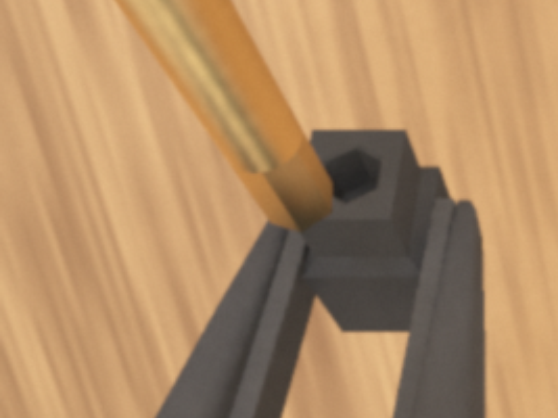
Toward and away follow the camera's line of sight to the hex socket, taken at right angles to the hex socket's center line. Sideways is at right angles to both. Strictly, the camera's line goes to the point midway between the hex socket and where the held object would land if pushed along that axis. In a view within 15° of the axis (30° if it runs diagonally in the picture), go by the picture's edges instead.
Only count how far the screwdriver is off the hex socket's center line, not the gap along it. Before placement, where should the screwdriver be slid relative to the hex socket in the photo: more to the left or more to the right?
It should be slid more to the right.
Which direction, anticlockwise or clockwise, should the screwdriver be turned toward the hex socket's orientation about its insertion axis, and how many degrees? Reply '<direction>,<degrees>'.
clockwise,11
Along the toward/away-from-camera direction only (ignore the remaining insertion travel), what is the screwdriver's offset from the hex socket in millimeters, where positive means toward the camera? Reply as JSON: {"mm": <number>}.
{"mm": 7.9}
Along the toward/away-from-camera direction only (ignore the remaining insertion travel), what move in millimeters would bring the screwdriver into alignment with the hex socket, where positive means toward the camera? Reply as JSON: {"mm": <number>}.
{"mm": -7.9}
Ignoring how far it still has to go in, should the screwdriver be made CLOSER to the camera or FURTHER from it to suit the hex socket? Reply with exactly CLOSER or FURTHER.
FURTHER
